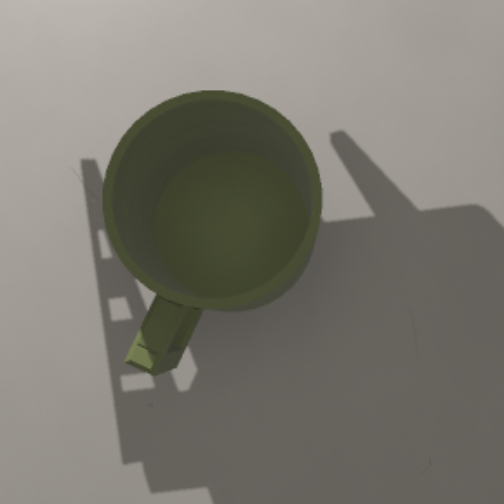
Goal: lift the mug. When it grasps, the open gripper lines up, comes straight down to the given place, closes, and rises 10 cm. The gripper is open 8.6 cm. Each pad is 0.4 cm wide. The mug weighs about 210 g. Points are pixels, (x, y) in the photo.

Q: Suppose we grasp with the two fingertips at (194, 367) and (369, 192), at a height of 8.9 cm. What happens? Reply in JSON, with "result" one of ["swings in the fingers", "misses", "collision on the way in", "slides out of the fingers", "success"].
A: {"result": "slides out of the fingers"}
